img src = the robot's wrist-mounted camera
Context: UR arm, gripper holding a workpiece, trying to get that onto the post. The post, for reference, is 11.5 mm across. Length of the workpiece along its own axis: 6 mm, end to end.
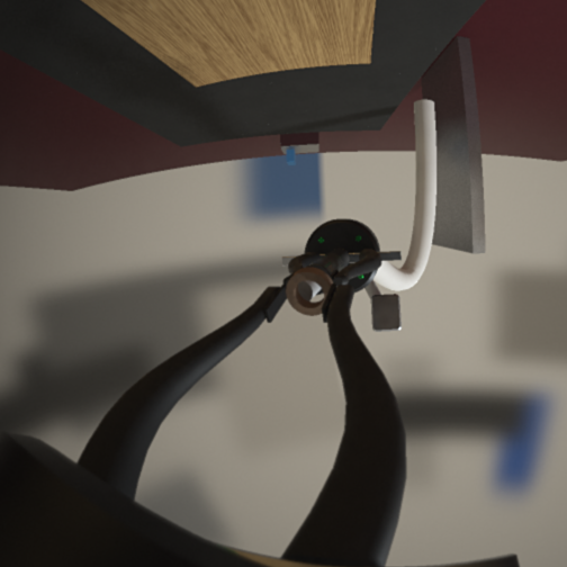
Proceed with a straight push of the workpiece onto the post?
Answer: No. Swing the workpiece's rear end 12 deg toward the top of the picture, pivoting on its leading end. Shift the workpiece 6.3 mm to the left and 2.7 mm toward the bottom of the picture. Then guide it straight on.
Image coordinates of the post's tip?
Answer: (301, 292)
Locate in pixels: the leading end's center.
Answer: (312, 288)
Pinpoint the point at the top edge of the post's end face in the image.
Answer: (300, 280)
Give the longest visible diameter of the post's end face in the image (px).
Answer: 24
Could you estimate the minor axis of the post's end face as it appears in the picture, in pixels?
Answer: 23
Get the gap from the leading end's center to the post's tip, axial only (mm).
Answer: 3.8
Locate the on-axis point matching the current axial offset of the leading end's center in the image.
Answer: (299, 294)
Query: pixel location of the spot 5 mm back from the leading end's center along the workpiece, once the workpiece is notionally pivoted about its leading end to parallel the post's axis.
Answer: (309, 291)
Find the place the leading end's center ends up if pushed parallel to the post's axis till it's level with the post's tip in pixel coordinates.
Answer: (313, 287)
